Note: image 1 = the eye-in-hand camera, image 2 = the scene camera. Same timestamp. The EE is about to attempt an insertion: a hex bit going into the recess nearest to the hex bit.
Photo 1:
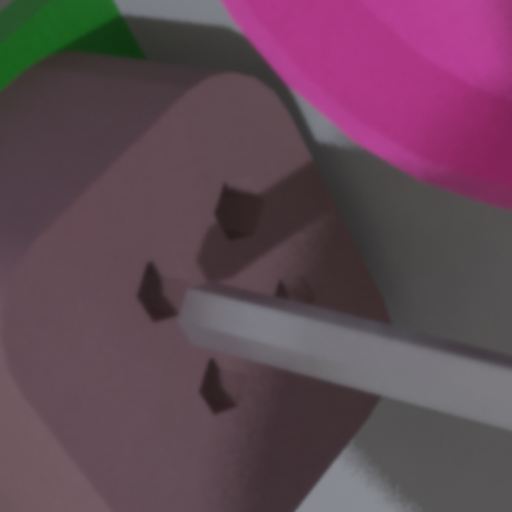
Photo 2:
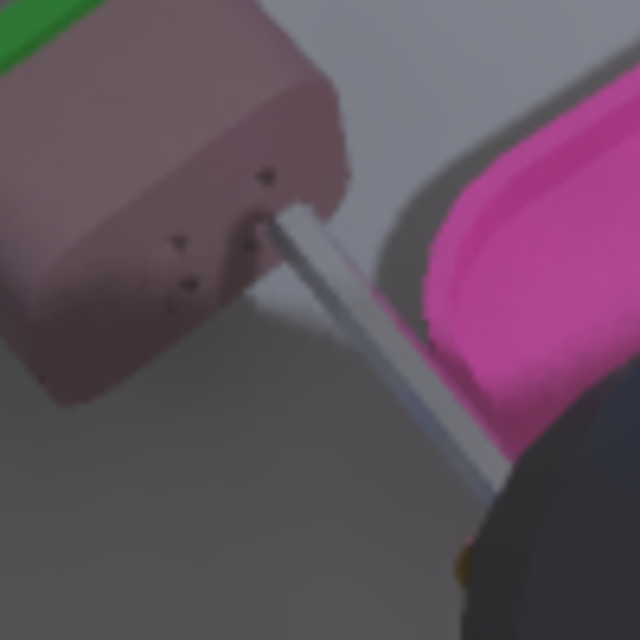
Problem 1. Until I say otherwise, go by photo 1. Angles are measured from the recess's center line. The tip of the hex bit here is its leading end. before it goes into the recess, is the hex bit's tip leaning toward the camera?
yes
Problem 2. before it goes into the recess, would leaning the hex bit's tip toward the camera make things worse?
yes
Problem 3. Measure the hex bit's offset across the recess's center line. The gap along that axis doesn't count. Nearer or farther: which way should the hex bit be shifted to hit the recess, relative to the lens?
Farther
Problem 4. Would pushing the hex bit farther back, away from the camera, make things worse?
No
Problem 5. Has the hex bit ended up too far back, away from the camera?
No
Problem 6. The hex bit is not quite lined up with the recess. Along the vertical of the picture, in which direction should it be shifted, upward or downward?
Upward
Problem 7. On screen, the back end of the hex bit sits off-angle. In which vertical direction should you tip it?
Up
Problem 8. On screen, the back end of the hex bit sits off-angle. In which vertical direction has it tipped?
Down
